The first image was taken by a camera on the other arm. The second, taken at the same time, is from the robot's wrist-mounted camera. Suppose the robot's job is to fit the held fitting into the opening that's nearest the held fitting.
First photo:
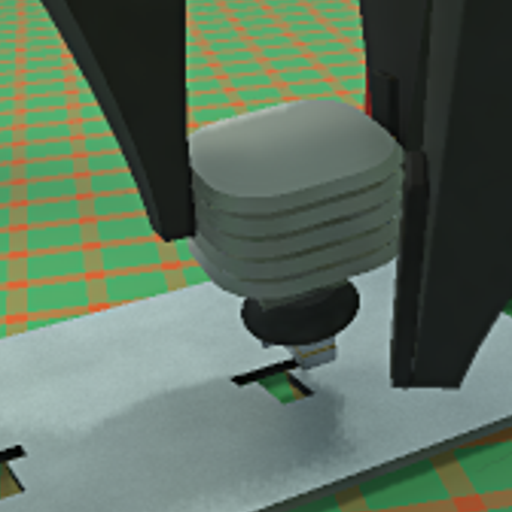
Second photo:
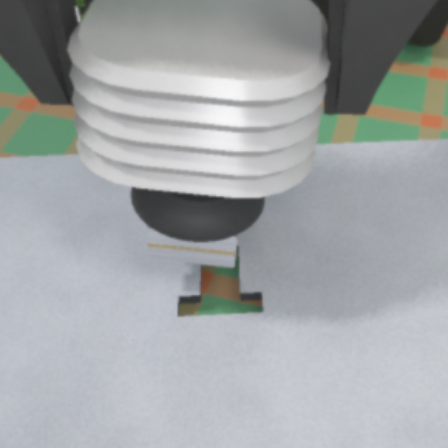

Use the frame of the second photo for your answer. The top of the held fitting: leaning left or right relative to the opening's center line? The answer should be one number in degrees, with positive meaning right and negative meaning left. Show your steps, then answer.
Leading end at (196, 234)
50 mm back along its center line: (205, 31)
If it were straight, that would be at (175, 48)
The difference has a component of 31.2 px right
At about 5.77 px/mm, that's 31.2 / 5.77 = 5.4 mm
Its top leans asin(5.4 / 50) = 6° that way, so its leading end points left
So: 6
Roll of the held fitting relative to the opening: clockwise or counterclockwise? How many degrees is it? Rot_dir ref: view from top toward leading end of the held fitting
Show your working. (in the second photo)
Across its leading end, its midline runs from (157, 230) to (235, 238)
Matched to the opening, that would run from (157, 234) to (235, 235)
So it's rolled about 6° clockwise
So: 6° clockwise
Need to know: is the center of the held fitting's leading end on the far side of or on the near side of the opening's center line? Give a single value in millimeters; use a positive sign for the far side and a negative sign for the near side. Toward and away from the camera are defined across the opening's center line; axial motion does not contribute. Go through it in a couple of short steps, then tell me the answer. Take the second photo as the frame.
The second photo: leading end at (196, 234), opening at (220, 278)
The first photo: leading end at (304, 346), opening at (280, 383)
Let g be the gap along the axis, d the offset away from the second photo's camera, and s the offset to the right in the second photo
s ≈ -4.2 mm
In the second photo it looks 10.0 mm out along the axis: 0.59 g + 0.81 d + 0.02 s = 10.0
In the first photo it looks 8.3 mm out along the axis: 0.87 g - 0.42 d - 0.27 s = 8.3
Solving: g = 10.5 mm, d = 4.8 mm
So: 4.8
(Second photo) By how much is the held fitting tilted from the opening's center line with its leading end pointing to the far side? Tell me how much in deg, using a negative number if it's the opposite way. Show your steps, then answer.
If it were straight, the held fitting would be seen about 40° from end-on
It's seen about 45° from end-on
Its top leans 45 - 40 = 5° to the far side, so its leading end points to the near side
So: -5
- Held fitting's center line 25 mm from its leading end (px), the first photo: (296, 257)
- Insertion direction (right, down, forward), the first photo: [0.05, 0.84, 0.53]
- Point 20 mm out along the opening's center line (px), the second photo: (215, 221)
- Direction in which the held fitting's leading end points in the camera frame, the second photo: [-0.09, 0.80, 0.59]
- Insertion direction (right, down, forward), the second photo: [0.01, 0.73, 0.68]
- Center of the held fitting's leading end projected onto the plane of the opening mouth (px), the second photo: (200, 264)
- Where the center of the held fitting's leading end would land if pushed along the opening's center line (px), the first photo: (305, 385)
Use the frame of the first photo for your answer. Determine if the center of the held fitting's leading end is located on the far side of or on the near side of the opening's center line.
Near side
